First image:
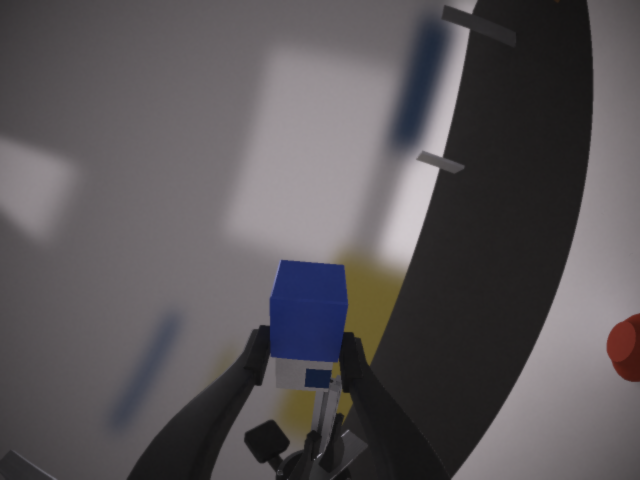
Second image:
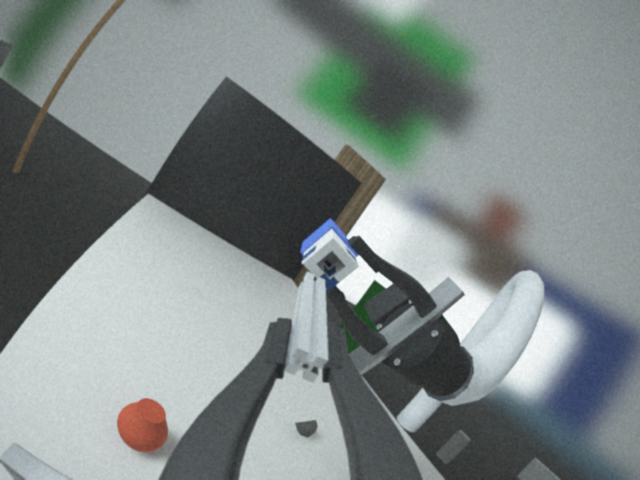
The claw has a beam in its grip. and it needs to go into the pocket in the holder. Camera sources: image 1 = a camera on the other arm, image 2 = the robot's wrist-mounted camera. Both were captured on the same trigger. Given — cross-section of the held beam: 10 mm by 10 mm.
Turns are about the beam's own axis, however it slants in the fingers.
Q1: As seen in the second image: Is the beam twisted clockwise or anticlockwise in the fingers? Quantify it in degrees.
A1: Clockwise, 22°

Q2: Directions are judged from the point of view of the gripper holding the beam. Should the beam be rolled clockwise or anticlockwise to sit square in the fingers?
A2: Anticlockwise

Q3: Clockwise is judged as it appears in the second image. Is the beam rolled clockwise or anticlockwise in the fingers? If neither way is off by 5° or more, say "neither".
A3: Clockwise
